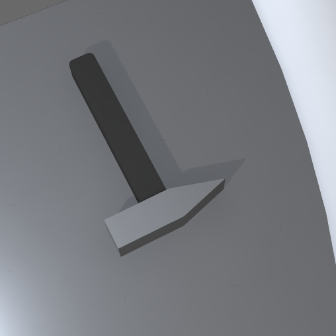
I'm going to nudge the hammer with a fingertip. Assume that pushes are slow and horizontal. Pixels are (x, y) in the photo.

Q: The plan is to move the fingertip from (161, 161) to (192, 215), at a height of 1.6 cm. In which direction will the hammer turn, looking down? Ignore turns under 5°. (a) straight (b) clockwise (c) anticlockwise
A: b
